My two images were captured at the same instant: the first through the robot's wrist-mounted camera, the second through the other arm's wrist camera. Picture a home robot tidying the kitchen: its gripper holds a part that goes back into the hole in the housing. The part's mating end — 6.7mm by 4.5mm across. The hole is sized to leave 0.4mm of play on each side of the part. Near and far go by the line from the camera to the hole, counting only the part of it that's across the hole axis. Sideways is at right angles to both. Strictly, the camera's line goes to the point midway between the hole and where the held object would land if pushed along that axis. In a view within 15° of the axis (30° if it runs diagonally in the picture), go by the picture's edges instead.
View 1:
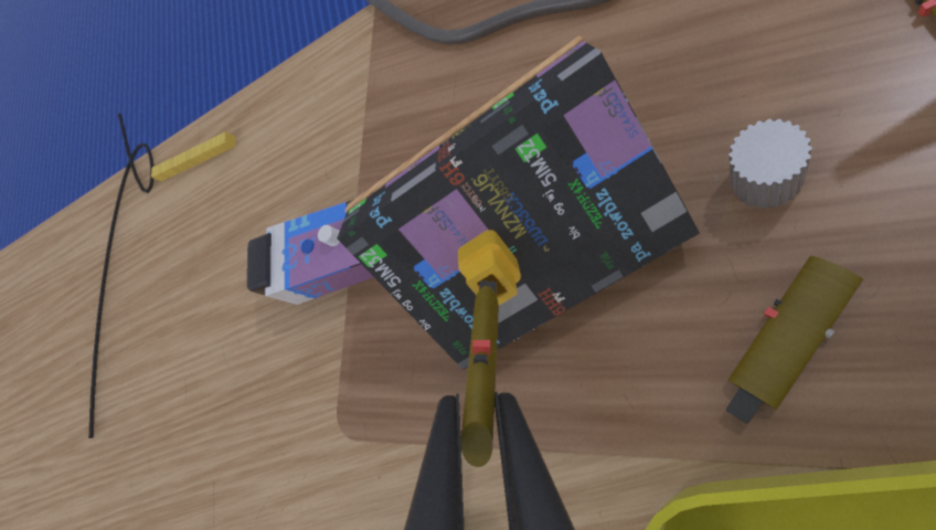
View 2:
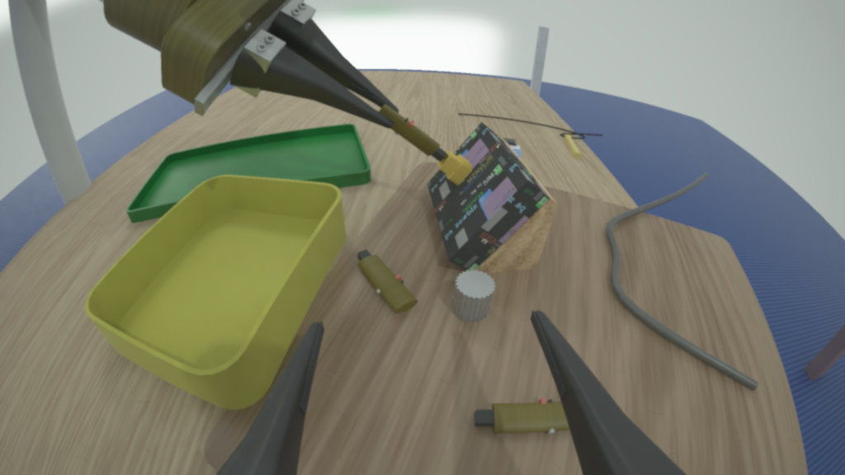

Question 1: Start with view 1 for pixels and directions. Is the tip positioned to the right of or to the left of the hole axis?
Left

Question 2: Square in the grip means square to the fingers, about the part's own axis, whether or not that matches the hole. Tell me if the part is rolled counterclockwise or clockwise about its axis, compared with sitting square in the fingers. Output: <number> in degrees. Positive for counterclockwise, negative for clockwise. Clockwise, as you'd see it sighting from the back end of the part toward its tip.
0

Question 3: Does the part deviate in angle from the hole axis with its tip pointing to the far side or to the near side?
Near side

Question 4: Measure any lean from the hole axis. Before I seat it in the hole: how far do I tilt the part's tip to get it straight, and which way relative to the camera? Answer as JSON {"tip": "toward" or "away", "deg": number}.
{"tip": "away", "deg": 3}

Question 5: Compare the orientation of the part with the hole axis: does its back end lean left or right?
Left

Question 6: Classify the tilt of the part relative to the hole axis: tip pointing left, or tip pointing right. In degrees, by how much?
7° right

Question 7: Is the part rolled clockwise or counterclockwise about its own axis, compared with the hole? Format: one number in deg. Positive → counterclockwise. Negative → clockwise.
-34

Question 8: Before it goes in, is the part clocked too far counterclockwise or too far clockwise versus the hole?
clockwise
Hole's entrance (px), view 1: [492, 288]
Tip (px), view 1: [488, 289]
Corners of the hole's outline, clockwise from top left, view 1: [476, 283], [492, 274], [507, 292], [492, 301]
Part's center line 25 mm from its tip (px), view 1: [483, 351]
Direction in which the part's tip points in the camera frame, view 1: [0.08, -0.56, 0.82]
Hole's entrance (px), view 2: [443, 159]
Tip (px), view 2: [443, 157]
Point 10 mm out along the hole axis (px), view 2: [432, 151]
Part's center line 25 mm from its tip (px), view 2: [413, 135]
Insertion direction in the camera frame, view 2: [0.78, 0.43, 0.46]
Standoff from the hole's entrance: 1 mm
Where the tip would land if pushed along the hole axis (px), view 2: [444, 158]
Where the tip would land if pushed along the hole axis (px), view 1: [487, 288]

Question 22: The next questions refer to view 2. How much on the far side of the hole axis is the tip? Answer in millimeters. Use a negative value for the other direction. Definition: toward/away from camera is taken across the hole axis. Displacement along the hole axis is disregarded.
+1

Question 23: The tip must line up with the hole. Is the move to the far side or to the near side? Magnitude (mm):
1 mm to the near side
